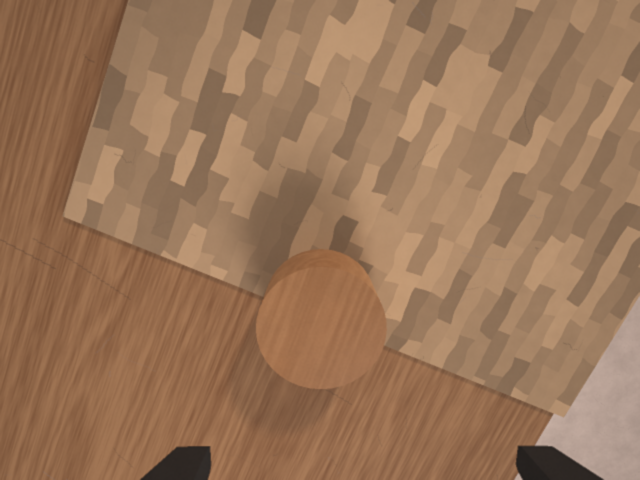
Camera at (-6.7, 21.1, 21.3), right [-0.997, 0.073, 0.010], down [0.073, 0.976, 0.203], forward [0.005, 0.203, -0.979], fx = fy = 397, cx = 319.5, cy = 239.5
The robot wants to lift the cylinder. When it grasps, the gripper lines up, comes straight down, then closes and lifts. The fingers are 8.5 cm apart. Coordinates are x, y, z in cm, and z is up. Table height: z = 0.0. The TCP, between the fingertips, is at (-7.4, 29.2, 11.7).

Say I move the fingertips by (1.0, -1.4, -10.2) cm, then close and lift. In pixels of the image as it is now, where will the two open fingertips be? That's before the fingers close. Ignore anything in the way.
(239, 289) and (401, 290)

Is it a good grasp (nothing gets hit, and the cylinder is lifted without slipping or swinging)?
Yes.

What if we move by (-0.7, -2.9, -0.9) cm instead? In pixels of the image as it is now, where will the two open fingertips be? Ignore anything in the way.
(228, 340) and (526, 341)

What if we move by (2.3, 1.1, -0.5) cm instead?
(143, 479) and (430, 478)

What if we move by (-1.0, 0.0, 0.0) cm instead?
(246, 453) and (551, 452)

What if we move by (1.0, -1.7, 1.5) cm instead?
(140, 442) and (506, 441)
